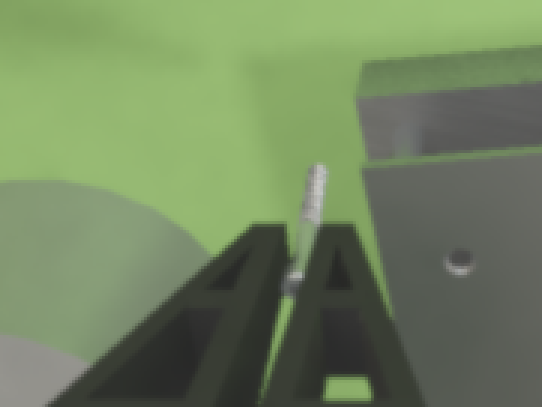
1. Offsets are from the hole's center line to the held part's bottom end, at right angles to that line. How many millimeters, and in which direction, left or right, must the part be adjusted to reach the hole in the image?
24 mm, right
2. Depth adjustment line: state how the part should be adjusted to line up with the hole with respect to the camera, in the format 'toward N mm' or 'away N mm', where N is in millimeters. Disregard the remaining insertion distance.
away 14 mm
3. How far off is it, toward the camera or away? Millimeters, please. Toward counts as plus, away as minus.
+14 mm
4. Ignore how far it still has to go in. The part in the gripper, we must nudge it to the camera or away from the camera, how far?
Away from the camera, 14 mm.
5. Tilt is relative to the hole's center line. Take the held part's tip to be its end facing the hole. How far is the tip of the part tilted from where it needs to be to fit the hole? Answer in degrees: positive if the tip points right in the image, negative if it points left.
-3°
